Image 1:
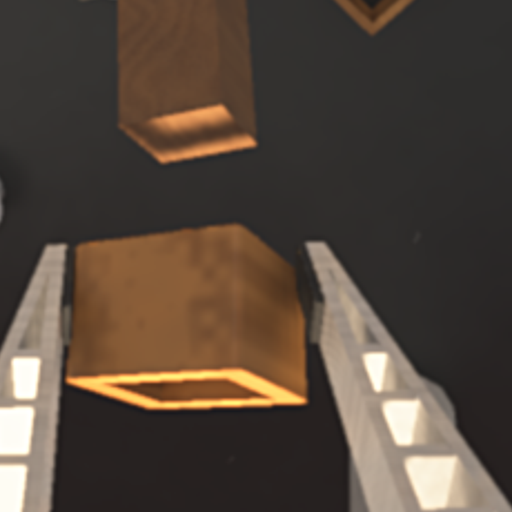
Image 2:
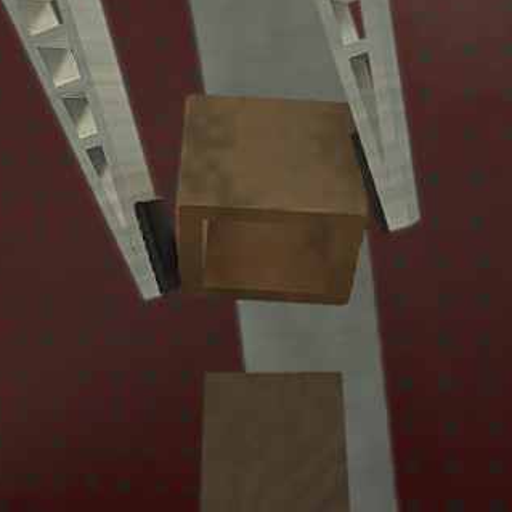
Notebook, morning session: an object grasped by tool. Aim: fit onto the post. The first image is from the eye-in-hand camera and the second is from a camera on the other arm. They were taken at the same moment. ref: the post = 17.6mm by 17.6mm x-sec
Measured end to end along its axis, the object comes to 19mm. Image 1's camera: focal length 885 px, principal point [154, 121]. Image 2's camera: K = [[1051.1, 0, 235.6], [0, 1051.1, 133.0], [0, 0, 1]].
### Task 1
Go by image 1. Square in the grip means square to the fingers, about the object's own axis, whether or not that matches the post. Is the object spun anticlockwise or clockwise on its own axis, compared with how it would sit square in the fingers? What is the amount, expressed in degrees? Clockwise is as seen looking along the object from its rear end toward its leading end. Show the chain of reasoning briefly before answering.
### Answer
Across its leading end, its midline runs from [117, 268] to [274, 250]
Square in the fingers, that would run from [106, 256] to [279, 263]
So it's rolled about 29° anticlockwise
Final answer: 29° anticlockwise
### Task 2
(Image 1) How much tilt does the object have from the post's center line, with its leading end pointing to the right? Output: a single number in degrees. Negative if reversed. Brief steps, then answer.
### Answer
Leading end at [193, 259]
10 mm back along its center line: [191, 325]
If it were straight, that would be at [195, 325]
The difference has a component of 3.9 px to the left
At about 6.75 px/mm, that's 3.9 / 6.75 = 0.6 mm
Its rear end leans asin(0.6 / 10) = 3° that way, so its leading end points to the right
Final answer: 3
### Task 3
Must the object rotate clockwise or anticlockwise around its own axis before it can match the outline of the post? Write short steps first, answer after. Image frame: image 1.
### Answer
Across its leading end, its midline runs from [117, 268] to [274, 250]
Matched to the post, that would run from [115, 267] to [276, 252]
So it's rolled about 3° anticlockwise
Final answer: clockwise
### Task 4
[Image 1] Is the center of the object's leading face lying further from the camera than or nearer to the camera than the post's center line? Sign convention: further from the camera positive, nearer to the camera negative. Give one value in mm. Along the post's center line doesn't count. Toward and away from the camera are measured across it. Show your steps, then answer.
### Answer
Image 1: leading end at [193, 259], post at [189, 135]
Image 2: leading end at [267, 258], post at [273, 403]
Let g be the gap along the axis, d the offset away from image 1's camera, and s the offset to the right in image 1
s ≈ -0.3 mm
In image 1 it looks 19.0 mm out along the axis: 0.92 g + 0.39 d = 19.0
In image 2 it looks 20.6 mm out along the axis: 0.9 g - 0.41 d - 0.16 s = 20.6
Solving: g = 21.7 mm, d = -2.5 mm
Final answer: -2.5
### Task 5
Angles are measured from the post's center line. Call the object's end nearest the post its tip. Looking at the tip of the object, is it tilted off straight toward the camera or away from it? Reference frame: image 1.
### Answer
Away
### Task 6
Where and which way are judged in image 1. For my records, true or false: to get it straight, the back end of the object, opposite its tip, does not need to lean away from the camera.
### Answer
False
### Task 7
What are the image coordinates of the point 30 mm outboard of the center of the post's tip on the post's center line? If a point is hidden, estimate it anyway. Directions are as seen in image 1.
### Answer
[197, 317]
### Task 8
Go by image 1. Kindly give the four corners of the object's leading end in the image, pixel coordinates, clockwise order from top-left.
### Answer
[73, 244], [240, 222], [303, 274], [155, 289]
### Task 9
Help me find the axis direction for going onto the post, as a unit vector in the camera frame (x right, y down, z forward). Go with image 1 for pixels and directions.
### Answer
[-0.02, -0.91, 0.41]
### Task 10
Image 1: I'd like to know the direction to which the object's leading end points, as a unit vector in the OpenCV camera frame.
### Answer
[0.04, -0.90, 0.44]
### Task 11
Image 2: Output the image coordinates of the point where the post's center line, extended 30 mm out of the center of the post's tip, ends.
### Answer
[271, 222]
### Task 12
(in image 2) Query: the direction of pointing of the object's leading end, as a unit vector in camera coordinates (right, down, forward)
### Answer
[-0.05, 0.79, -0.61]
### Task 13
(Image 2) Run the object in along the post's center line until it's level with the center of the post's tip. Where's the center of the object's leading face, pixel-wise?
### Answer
[269, 395]
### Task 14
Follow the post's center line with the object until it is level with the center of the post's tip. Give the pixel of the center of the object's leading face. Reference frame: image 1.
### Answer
[187, 129]
